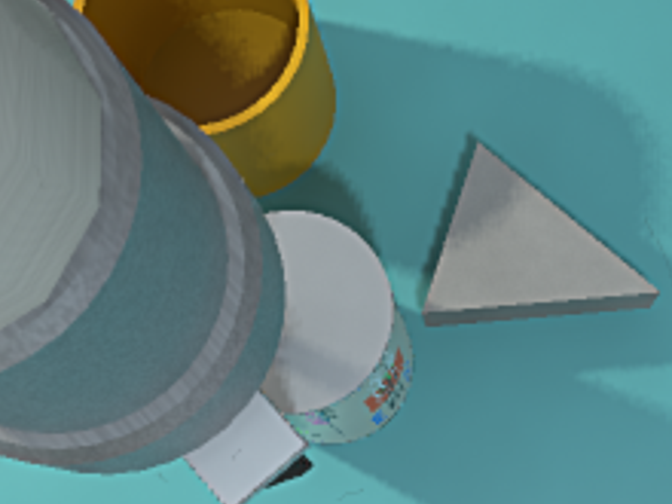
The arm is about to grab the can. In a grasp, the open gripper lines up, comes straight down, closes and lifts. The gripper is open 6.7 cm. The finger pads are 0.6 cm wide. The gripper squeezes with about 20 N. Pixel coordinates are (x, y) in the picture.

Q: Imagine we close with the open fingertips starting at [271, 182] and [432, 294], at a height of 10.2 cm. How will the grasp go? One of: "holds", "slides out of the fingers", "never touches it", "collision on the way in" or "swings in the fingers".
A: slides out of the fingers
